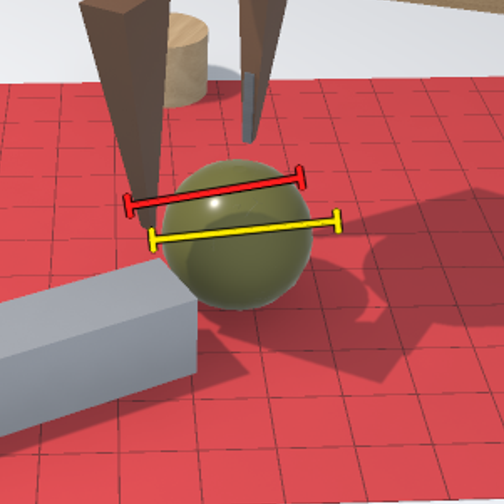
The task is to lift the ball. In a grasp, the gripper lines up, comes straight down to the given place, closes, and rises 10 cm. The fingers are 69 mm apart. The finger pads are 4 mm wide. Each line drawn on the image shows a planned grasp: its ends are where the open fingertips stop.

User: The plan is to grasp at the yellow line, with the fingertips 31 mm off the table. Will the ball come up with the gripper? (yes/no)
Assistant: yes
